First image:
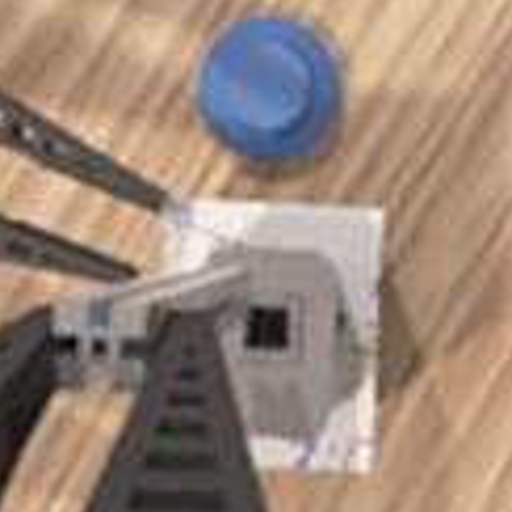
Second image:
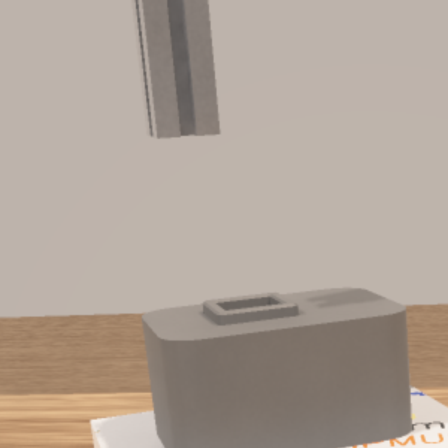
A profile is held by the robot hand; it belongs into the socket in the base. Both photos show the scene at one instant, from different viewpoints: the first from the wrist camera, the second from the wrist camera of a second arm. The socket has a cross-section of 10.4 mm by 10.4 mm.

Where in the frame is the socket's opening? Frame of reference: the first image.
(267, 328)
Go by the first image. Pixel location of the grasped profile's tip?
(226, 290)
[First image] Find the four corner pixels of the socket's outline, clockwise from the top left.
(245, 304), (290, 307), (288, 352), (243, 349)
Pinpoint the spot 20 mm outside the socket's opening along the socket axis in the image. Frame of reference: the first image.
(263, 335)
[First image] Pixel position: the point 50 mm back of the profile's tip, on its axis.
(195, 304)
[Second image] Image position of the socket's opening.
(249, 301)
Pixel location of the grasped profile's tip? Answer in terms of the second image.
(183, 135)
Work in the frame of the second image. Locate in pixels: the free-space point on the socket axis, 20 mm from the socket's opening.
(238, 187)
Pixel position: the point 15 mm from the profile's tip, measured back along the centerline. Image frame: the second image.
(172, 35)
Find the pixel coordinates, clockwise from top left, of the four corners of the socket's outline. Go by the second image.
(214, 301), (269, 294), (284, 302), (227, 310)
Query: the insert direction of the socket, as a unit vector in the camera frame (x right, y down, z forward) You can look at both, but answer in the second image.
[0.06, 0.95, 0.31]
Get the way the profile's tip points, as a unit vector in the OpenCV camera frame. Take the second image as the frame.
[0.04, 0.94, 0.35]
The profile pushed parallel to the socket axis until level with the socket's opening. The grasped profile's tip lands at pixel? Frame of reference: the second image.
(203, 315)
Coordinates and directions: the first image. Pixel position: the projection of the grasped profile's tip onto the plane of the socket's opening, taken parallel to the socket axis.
(235, 284)
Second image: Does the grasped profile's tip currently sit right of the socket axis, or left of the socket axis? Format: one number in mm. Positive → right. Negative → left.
-8.2
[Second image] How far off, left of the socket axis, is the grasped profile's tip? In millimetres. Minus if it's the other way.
8.2
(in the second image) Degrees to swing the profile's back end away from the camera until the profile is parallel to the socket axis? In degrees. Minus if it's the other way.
2
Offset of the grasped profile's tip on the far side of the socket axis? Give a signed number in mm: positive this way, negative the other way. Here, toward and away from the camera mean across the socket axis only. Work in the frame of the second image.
-9.5
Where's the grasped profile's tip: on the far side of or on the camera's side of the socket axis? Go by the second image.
camera's side
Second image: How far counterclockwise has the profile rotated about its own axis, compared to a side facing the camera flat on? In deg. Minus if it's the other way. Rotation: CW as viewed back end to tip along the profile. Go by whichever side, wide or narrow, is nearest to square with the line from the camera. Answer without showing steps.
11
